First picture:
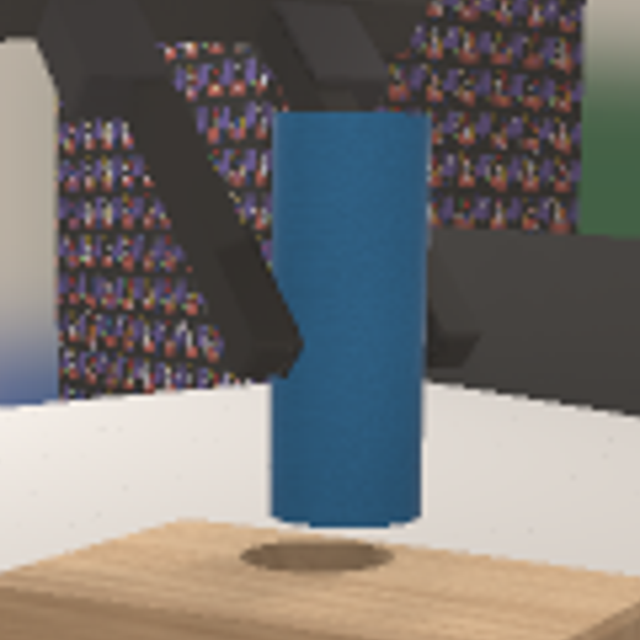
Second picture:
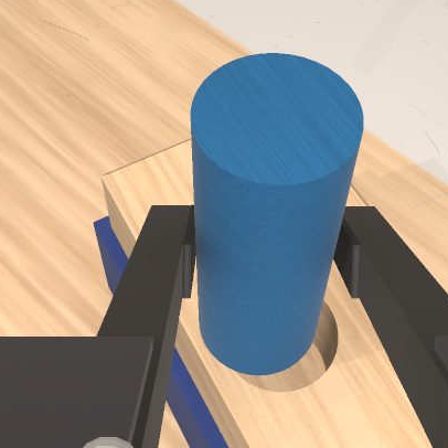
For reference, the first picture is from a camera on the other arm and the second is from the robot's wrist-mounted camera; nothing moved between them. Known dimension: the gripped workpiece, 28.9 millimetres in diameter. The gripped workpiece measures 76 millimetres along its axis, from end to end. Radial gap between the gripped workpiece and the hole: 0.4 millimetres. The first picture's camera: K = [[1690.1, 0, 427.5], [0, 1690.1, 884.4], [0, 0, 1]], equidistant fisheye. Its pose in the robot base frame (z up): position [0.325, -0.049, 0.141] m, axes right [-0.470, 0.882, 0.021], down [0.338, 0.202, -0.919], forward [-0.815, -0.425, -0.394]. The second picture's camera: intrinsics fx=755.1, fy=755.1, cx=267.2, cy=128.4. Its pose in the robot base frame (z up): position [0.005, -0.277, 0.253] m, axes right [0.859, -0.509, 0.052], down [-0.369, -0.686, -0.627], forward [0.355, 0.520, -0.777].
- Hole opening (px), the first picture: [317, 555]
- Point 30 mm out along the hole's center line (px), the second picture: [288, 276]
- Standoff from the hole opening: 7.8 mm
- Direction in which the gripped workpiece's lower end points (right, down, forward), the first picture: [-0.03, 0.91, 0.40]
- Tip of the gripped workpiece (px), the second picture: [258, 317]
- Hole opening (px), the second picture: [279, 333]
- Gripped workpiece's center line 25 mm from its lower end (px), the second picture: [263, 266]
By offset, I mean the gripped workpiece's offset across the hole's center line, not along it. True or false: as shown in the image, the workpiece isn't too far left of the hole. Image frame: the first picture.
True
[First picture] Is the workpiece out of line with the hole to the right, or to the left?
right
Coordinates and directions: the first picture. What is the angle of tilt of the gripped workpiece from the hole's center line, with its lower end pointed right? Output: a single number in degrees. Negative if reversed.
0
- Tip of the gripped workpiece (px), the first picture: [344, 513]
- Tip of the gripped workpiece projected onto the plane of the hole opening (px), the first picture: [344, 553]
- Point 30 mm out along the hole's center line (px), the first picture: [318, 399]
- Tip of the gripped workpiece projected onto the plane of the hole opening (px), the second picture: [256, 331]
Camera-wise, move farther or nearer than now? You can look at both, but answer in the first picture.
Nearer
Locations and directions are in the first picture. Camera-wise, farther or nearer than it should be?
Farther
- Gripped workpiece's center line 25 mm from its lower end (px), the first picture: [346, 383]
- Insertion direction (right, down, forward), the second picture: [-0.05, 0.63, 0.78]
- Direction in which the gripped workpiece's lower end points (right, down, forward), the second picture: [-0.05, 0.64, 0.77]
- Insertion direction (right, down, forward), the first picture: [-0.02, 0.92, 0.39]
